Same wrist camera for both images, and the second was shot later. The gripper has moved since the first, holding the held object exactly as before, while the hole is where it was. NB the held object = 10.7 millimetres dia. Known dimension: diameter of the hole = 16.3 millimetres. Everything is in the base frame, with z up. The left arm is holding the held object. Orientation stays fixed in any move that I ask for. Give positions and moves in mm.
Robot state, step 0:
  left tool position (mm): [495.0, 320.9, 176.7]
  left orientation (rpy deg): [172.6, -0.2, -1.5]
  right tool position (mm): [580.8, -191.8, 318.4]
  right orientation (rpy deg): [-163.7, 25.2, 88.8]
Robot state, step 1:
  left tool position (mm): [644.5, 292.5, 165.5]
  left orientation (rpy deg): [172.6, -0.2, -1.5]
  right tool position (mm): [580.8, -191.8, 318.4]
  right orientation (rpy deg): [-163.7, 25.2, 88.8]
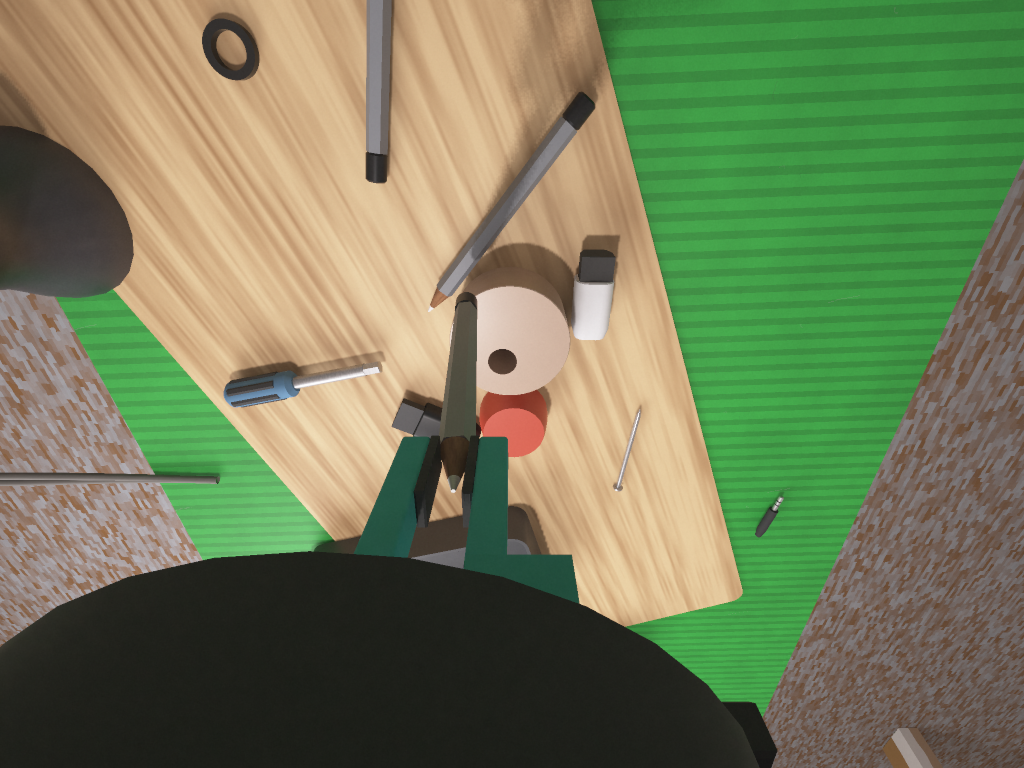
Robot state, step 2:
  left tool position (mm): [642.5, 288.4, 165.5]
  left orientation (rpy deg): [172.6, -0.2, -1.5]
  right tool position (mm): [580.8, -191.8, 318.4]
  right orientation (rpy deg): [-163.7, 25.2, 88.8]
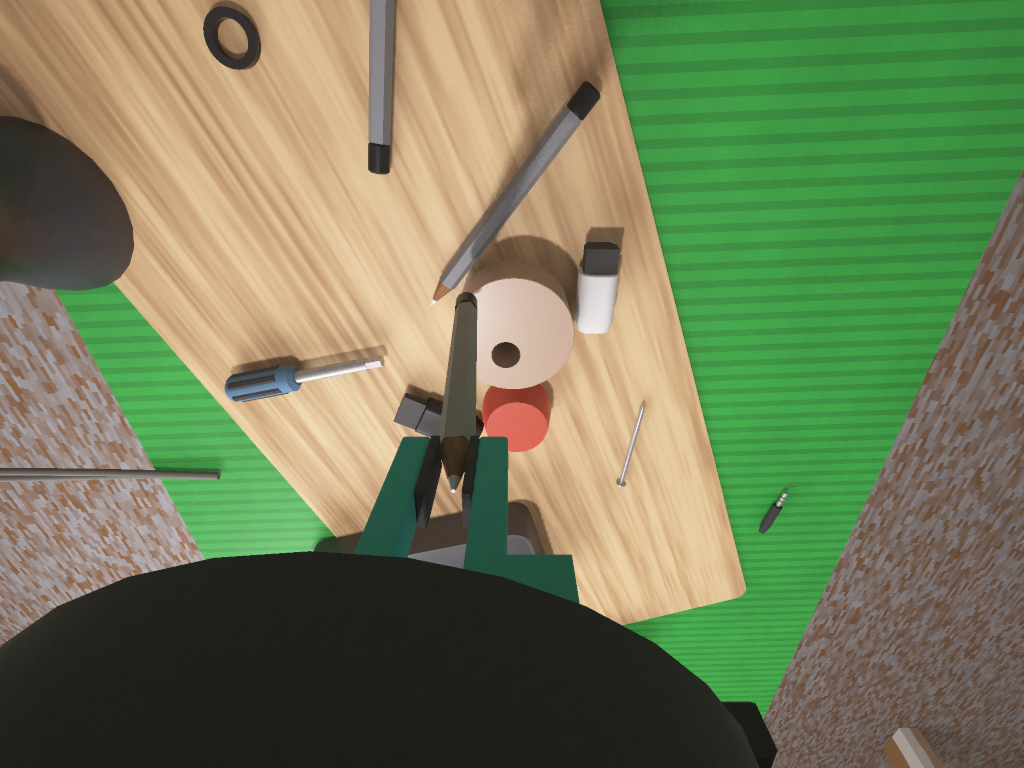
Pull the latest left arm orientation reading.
[172.6, -0.2, -1.5]
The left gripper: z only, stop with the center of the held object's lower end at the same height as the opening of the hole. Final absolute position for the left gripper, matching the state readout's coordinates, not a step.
[642.5, 288.4, 154.1]
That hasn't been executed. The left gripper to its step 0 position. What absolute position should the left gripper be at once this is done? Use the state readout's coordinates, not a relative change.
[495.0, 320.9, 176.7]
